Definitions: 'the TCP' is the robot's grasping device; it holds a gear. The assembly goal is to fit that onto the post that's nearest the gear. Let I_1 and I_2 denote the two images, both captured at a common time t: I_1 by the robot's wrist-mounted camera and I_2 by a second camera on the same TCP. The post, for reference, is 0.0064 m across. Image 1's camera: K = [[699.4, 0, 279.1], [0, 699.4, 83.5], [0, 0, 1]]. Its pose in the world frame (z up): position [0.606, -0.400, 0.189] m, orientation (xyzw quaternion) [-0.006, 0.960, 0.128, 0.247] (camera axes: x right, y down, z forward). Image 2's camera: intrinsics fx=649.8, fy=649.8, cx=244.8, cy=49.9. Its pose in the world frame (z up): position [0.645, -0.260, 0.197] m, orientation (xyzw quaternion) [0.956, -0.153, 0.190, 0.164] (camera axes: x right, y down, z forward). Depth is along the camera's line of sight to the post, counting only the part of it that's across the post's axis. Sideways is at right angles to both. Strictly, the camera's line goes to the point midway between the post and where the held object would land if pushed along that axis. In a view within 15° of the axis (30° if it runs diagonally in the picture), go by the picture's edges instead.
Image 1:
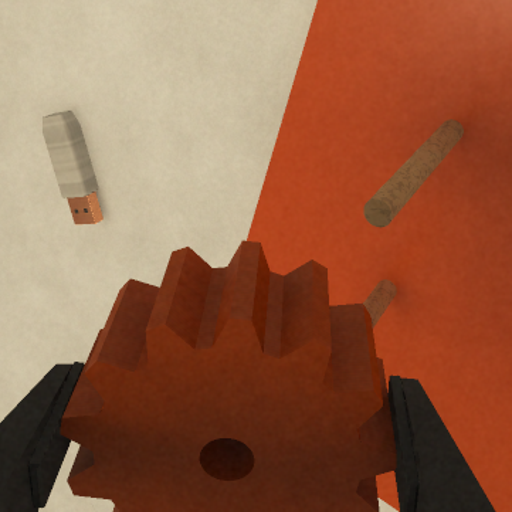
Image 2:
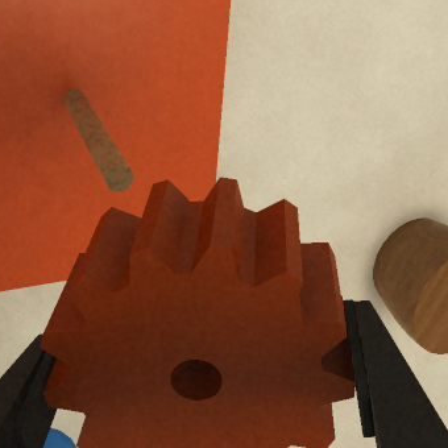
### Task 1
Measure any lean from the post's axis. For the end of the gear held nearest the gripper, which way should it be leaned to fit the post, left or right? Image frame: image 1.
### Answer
left
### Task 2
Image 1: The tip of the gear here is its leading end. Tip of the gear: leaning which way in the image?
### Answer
Left
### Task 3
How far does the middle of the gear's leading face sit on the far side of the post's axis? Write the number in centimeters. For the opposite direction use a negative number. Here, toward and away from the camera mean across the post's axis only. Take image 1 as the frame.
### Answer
0.4
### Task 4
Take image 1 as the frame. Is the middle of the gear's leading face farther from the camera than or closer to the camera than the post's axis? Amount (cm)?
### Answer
0.4 cm farther
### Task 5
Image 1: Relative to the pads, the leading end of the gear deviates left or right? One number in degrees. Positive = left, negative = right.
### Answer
0
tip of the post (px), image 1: (377, 213)
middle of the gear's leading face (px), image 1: (239, 365)
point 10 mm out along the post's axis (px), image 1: (359, 233)
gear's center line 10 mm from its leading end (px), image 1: (232, 416)
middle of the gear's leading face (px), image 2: (207, 294)
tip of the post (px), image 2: (119, 179)
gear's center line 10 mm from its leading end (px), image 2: (201, 340)
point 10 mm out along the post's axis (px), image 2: (131, 199)
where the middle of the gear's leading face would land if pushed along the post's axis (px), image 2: (126, 163)
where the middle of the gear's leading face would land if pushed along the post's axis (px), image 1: (366, 224)
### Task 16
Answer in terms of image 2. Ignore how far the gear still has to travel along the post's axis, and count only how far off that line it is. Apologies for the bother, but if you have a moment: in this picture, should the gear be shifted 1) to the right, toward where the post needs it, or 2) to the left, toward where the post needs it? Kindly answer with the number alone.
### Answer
2
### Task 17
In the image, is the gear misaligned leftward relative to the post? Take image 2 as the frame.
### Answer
No
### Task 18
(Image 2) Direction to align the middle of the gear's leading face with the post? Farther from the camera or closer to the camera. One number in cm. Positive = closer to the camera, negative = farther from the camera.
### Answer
-0.3
